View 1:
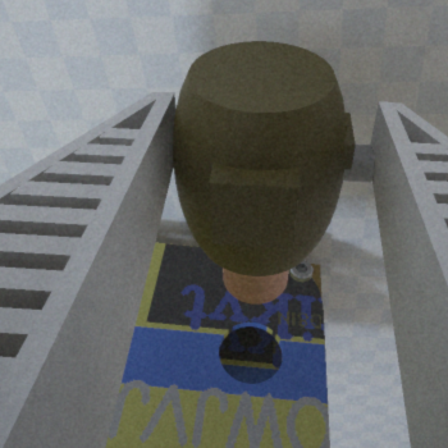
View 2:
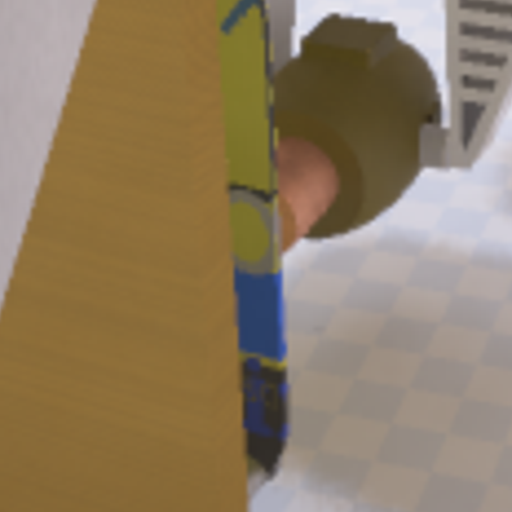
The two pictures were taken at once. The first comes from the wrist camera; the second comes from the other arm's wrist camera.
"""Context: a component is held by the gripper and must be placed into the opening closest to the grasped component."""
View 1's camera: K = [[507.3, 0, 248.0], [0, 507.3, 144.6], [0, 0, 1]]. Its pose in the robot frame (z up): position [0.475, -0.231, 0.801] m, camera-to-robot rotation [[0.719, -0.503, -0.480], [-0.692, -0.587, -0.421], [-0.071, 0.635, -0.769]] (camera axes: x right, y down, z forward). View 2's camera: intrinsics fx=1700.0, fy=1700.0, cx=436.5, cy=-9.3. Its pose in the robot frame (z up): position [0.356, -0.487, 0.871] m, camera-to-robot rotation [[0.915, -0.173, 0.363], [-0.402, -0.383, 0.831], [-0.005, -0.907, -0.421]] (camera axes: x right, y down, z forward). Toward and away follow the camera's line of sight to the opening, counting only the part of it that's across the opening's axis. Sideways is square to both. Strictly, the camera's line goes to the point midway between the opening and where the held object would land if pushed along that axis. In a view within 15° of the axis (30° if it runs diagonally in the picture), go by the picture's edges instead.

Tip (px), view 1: (255, 278)
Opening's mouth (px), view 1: (251, 351)
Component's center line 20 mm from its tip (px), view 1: (257, 203)
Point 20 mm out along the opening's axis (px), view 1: (257, 300)
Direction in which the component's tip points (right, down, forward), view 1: [-0.01, 0.80, 0.60]
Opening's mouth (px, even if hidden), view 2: (170, 300)
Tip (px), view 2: (258, 219)
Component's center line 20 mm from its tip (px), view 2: (316, 158)
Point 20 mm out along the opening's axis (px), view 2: (247, 222)
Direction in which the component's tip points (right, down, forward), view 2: [-0.35, 0.35, -0.87]
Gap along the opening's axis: 24.3 mm
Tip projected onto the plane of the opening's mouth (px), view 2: (166, 312)
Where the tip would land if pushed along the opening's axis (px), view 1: (248, 342)

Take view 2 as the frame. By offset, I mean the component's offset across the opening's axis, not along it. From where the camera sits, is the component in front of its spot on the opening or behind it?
behind

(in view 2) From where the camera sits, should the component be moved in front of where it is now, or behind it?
in front

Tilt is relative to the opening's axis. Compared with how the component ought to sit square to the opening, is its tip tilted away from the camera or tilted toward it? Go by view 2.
Toward it

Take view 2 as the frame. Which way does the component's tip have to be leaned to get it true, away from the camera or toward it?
Away
